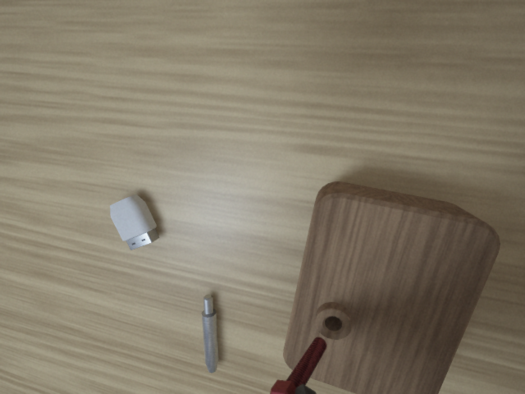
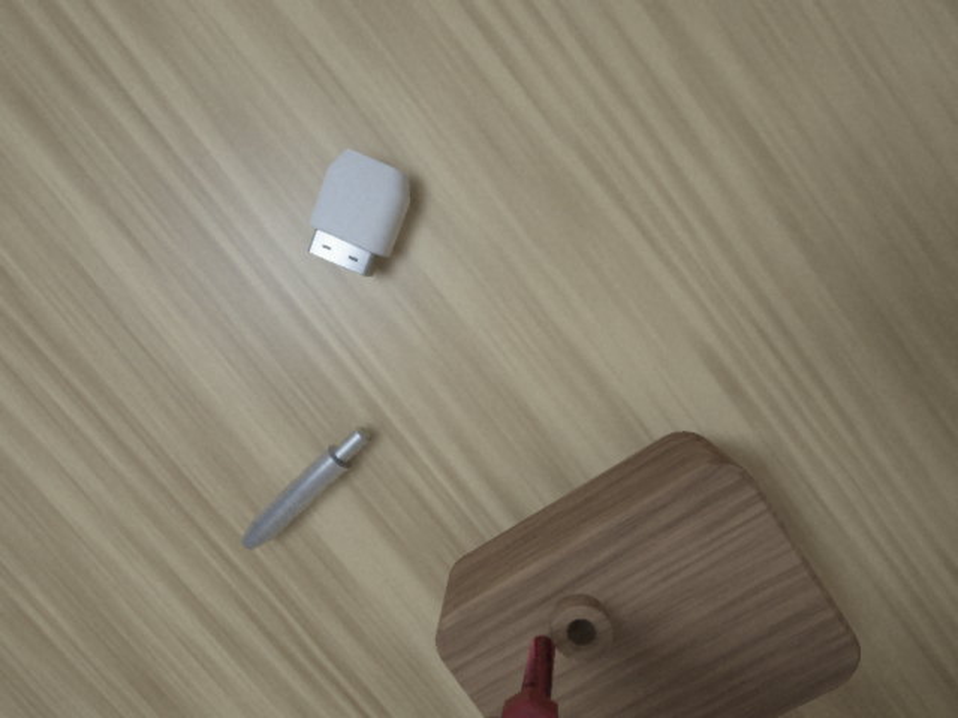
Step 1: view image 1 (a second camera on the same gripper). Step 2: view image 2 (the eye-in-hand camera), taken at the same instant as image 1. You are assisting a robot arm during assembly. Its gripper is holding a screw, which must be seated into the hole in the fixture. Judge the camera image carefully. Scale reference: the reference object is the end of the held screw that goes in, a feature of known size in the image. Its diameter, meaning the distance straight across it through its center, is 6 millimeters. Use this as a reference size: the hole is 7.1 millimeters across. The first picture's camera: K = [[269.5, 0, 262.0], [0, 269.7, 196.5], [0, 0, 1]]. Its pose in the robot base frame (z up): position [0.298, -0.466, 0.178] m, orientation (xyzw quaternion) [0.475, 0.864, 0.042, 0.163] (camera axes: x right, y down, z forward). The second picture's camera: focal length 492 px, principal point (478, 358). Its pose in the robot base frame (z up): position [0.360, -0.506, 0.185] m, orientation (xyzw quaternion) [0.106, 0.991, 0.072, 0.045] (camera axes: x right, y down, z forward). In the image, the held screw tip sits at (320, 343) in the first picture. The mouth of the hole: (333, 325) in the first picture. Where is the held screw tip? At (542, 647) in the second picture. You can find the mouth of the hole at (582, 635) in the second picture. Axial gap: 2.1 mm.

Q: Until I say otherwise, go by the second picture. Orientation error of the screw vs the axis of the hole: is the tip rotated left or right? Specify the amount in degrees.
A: Right, 4°

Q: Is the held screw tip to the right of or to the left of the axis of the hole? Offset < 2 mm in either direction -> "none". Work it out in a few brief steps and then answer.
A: Tip at (542, 647), hole at (582, 635)
Gap along the axis ≈ 2.1 mm
Pushed straight in, it lands at (542, 641)
Its miss has a component of 40.1 px left
Scale that way ≈ 4.21 px/mm
Offset = 40.1 / 4.21 = 9.5 mm
=> Left

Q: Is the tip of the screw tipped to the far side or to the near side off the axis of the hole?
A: Far side

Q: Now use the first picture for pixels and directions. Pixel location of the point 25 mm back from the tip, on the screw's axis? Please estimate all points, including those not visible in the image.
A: (295, 383)

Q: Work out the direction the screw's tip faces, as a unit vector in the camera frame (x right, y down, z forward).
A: [0.52, -0.08, 0.85]

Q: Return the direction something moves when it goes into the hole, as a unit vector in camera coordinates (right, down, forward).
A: [0.24, -0.23, 0.94]

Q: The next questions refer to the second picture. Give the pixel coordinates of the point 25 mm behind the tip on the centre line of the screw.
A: (534, 703)

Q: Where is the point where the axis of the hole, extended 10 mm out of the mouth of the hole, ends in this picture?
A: (588, 667)

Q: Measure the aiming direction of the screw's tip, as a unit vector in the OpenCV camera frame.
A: [0.19, 0.16, 0.97]

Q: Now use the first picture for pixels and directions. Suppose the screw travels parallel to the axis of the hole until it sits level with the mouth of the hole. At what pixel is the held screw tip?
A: (320, 339)
